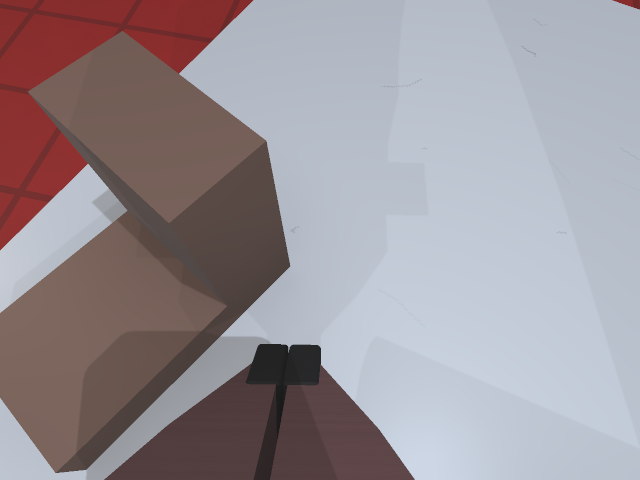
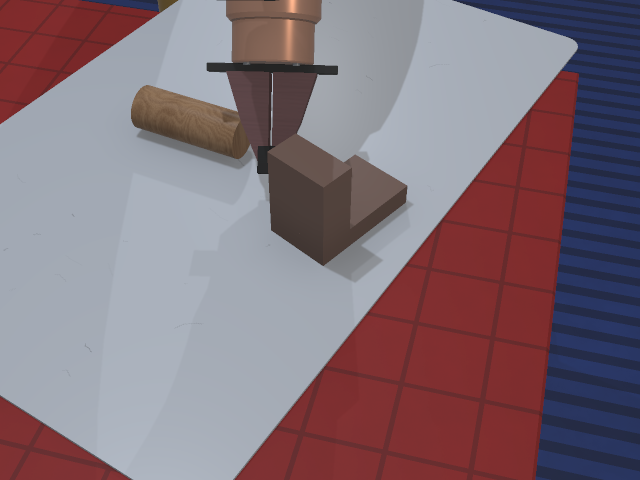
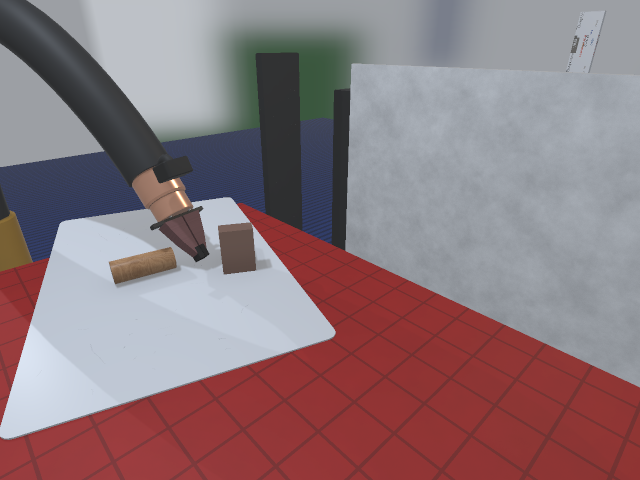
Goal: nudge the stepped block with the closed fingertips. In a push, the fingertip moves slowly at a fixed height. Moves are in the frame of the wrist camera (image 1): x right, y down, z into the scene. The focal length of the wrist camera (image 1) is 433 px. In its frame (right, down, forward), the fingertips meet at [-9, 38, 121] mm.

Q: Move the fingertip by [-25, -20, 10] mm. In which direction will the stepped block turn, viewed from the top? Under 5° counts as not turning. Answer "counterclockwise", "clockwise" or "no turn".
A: no turn
